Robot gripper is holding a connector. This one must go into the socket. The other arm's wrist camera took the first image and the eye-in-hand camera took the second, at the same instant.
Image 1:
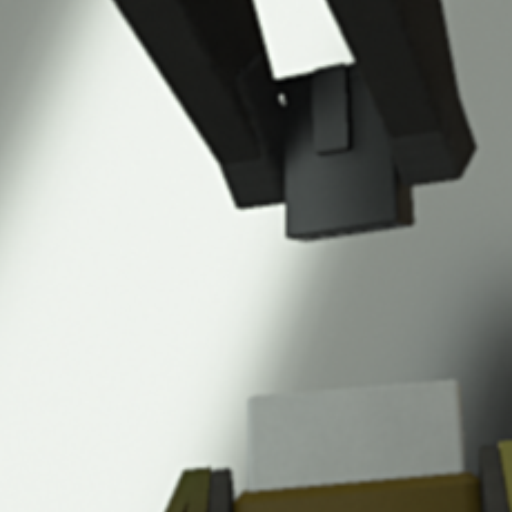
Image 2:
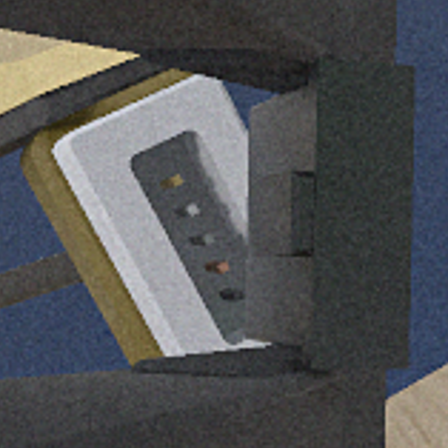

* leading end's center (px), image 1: (349, 232)
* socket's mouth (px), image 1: (354, 389)
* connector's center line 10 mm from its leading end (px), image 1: (346, 149)
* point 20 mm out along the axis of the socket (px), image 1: (347, 206)
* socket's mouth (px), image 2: (212, 238)
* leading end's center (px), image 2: (284, 224)
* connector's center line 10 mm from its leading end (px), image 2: (320, 220)
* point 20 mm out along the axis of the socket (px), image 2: (267, 233)
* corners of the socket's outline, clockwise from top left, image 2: (125, 159), (195, 126), (294, 313), (228, 349)
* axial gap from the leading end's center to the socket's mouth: 17.3 mm
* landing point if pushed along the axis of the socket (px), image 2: (234, 229)
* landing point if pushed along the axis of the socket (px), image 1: (355, 389)
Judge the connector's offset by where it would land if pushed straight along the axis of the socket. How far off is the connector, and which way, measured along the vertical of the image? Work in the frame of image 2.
0.7 mm toward the top
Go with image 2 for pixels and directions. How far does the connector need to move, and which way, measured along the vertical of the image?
0.7 mm toward the bottom
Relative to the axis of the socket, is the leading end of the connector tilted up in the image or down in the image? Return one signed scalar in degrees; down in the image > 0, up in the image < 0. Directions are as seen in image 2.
0
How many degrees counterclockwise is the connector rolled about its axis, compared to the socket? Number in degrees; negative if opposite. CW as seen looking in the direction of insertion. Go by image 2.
-29
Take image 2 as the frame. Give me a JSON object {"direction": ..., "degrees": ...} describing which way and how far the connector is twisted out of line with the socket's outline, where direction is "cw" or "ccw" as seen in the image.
{"direction": "cw", "degrees": 29}
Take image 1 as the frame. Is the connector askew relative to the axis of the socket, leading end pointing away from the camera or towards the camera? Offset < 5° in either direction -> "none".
none
